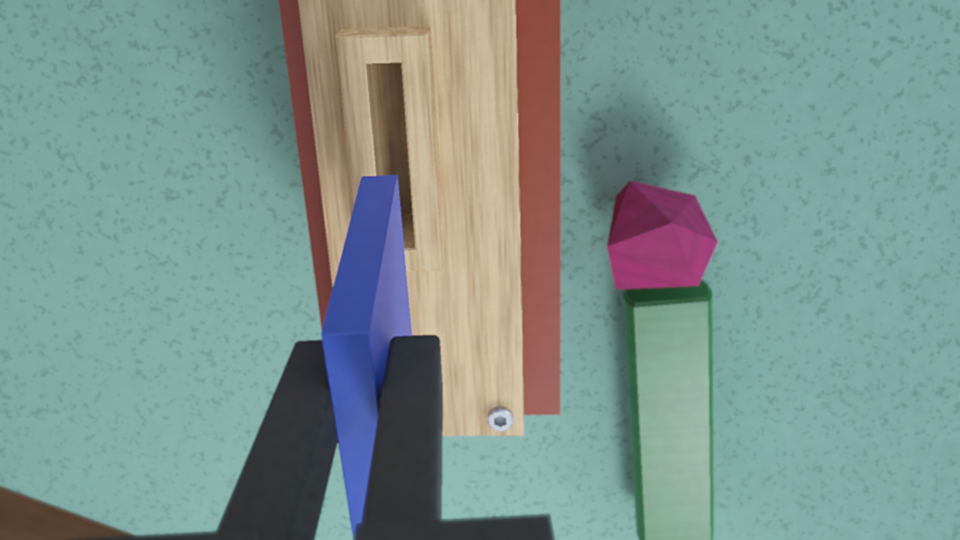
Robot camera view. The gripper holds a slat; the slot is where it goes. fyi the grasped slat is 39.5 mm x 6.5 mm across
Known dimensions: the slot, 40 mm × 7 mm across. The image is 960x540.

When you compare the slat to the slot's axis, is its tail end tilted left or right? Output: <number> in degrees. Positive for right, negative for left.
4.0

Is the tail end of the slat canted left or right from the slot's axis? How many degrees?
4.0 degrees right

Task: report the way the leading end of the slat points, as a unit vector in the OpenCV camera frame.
[0.00, -0.51, 0.86]

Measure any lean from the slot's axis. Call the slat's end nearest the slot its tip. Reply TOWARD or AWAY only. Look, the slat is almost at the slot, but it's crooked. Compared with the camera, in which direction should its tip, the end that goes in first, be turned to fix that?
AWAY

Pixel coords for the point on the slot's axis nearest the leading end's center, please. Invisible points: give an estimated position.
(377, 194)

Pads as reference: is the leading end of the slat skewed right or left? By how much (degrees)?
2.2 degrees right

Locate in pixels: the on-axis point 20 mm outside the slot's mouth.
(377, 195)

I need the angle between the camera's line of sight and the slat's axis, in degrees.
31.0

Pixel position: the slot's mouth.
(391, 160)

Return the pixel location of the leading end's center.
(389, 268)

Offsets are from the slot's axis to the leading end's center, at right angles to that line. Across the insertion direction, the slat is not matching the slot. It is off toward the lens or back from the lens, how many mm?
Back from the lens, 13.8 mm.

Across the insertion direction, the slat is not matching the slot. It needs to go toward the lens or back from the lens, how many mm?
Toward the lens, 13.8 mm.

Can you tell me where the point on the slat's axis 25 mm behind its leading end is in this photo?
(377, 342)

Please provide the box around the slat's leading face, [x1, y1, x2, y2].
[361, 174, 413, 351]

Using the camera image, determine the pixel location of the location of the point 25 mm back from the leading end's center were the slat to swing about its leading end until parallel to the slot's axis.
(369, 332)

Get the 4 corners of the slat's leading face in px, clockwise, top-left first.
(361, 175), (397, 174), (413, 350), (382, 351)

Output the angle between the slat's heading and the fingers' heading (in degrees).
13.1

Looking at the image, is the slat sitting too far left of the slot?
No

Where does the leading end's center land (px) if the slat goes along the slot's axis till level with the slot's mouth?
(401, 228)
